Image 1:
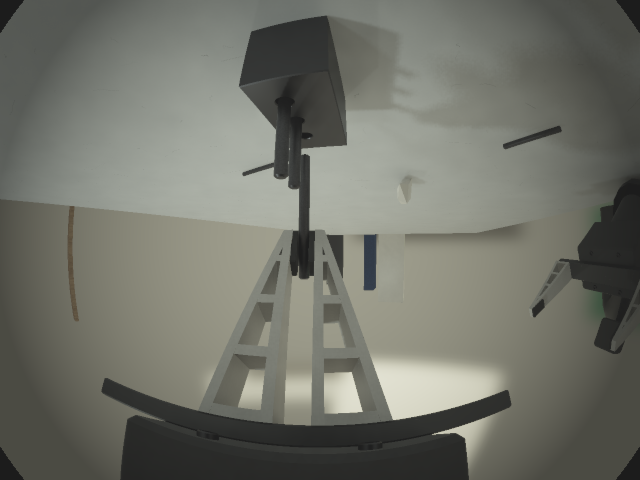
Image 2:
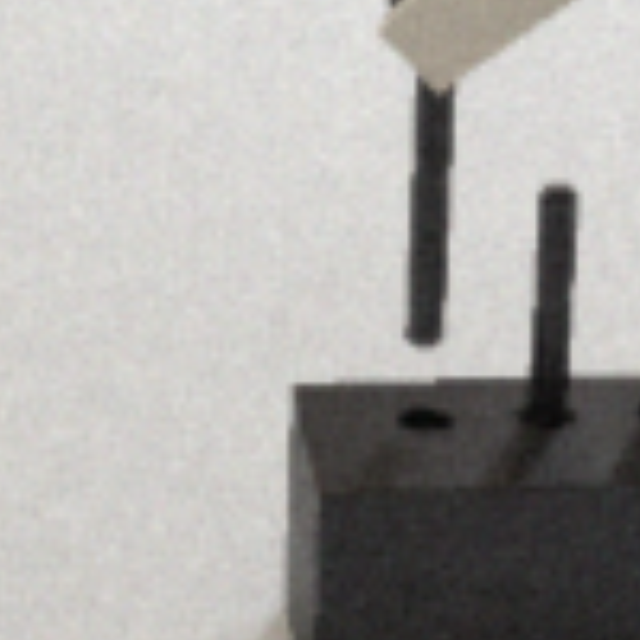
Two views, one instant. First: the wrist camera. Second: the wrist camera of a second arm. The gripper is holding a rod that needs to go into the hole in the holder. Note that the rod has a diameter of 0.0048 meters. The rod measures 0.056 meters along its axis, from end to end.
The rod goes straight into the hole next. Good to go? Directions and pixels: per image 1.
Yes. It's lined up and straight, so push it straight in.
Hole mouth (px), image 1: (305, 136)
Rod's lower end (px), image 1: (304, 155)
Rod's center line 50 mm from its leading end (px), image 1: (304, 266)
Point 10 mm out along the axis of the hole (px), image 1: (304, 155)
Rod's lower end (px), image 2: (424, 342)
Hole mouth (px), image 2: (426, 418)
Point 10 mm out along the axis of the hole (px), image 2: (429, 341)
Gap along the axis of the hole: 1.0 cm
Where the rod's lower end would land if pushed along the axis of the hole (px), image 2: (421, 418)
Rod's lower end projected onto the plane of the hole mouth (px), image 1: (305, 136)
